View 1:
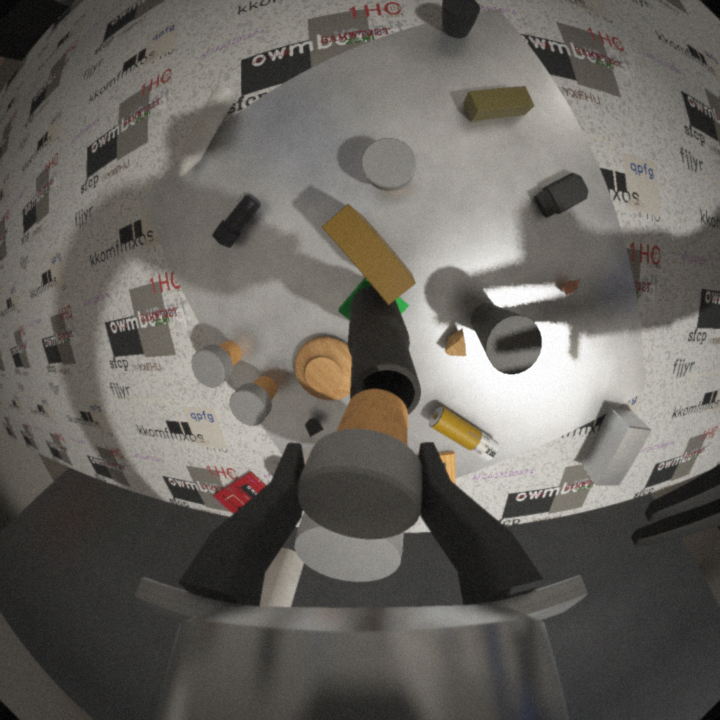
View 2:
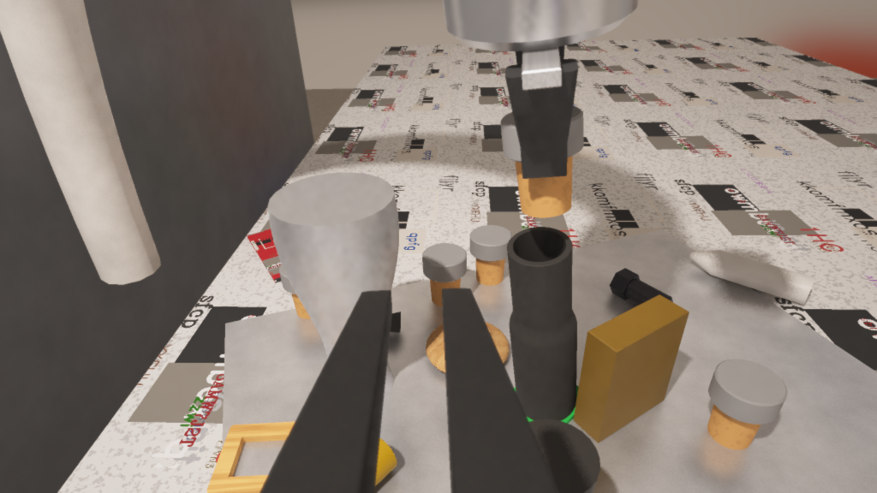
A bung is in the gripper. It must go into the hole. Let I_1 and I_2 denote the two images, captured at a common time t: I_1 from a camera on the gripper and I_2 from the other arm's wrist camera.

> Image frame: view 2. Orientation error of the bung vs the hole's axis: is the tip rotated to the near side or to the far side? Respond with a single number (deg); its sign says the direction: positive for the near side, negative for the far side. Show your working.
Tip at x=546, y=207
10 mm back along its center line: x=545, y=187
If it were straight, that would be at x=545, y=188
The difference has a component of 2.0 px to the far side
At about 1.16 px/mm, that's 2.0 / 1.16 = 1.7 mm
Its tail end leans asin(1.7 / 10) = 10° that way, so its tip points to the near side
So: 10

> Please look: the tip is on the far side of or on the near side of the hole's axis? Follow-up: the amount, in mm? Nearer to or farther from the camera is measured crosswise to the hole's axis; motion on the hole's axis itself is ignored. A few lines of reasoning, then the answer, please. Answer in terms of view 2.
View 2: tip at x=546, y=207, hole at x=539, y=245
View 1: tip at x=377, y=414, hole at x=385, y=395
Let g be the gap along the axis, d the offset away from view 2's camera, and s the offset to the right in view 2
s ≈ 3.9 mm
In view 2 it looks 17.7 mm out along the axis: 0.79 g + 0.62 d - 0.01 s = 17.7
In view 1 it looks -4.2 mm across the axis (right is positive): -0.99 d + 0.14 s = -4.2
Solving: g = 18.7 mm, d = 4.8 mm
So: 4.8 mm to the far side
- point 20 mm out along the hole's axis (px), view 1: x=389, y=424
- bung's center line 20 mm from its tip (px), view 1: x=369, y=452
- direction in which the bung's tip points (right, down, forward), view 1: [0.17, -0.47, 0.87]
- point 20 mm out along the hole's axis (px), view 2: x=537, y=211
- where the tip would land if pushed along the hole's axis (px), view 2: x=547, y=238
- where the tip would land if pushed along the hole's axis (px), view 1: x=374, y=388
